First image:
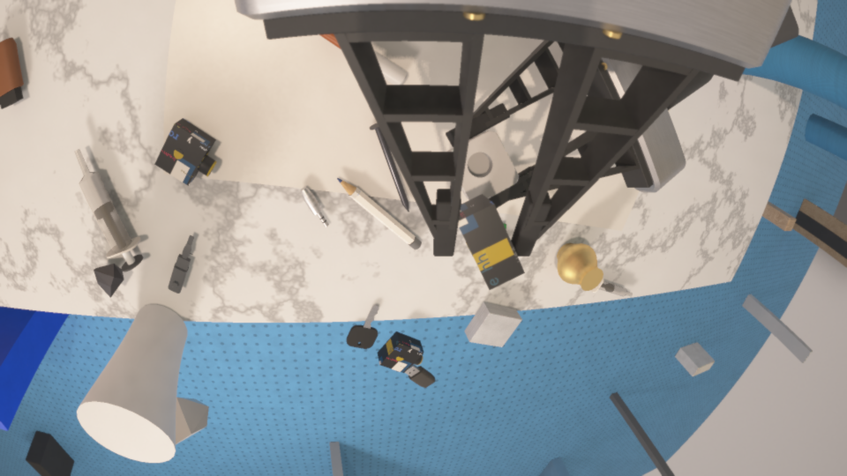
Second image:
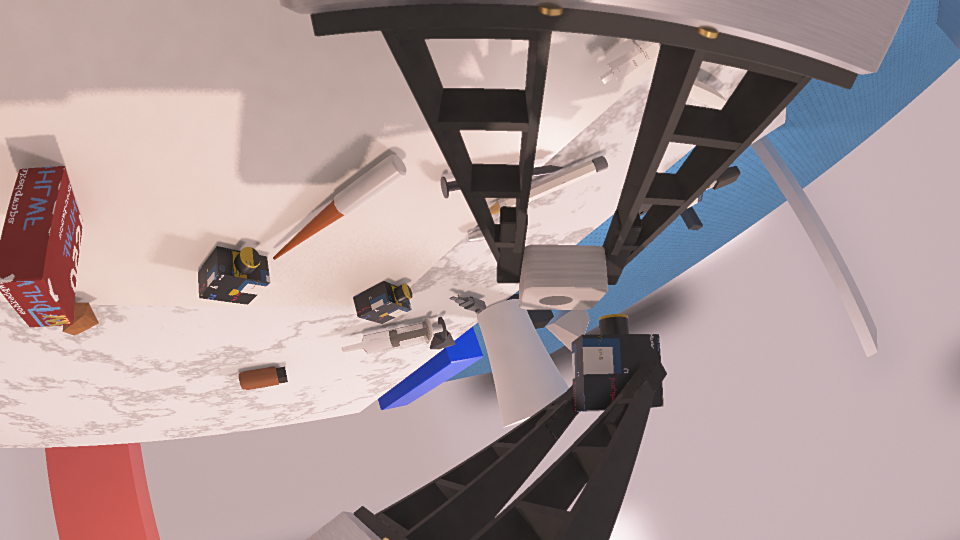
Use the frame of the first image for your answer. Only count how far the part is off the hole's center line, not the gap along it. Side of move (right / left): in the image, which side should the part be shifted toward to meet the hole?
Right
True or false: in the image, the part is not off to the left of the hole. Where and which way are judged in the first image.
False
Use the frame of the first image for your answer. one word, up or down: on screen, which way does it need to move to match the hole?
up
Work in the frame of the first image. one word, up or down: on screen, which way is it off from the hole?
down
